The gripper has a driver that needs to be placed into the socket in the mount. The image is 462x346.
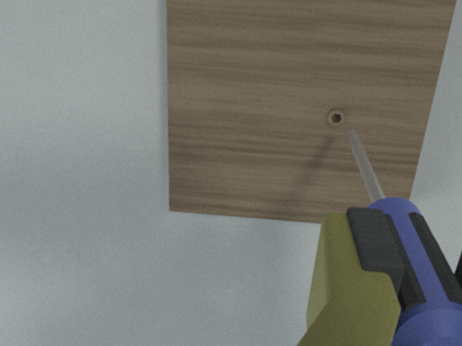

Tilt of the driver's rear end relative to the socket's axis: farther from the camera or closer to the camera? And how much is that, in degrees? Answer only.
farther, 1°

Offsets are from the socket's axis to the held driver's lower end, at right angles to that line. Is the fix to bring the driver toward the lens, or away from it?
Toward the lens, 1 mm.

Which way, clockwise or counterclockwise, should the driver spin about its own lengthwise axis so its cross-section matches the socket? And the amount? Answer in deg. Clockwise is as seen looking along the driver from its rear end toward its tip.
counterclockwise, 1°

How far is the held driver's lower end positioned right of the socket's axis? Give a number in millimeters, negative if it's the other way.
3

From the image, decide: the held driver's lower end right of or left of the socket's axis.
right

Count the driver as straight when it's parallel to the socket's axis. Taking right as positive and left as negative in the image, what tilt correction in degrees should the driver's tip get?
3°

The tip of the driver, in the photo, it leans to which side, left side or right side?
left

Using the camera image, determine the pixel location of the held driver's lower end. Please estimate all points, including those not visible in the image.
[351, 133]

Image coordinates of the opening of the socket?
[336, 118]

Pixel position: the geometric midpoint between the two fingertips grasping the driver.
[410, 274]

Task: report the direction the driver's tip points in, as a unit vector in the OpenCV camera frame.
[-0.01, -0.55, 0.84]

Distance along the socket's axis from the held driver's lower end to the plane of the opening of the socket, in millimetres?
13 mm

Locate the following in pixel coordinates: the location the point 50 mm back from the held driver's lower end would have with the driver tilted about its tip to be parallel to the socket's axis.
[372, 213]

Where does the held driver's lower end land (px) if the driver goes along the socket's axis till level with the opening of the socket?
[348, 119]
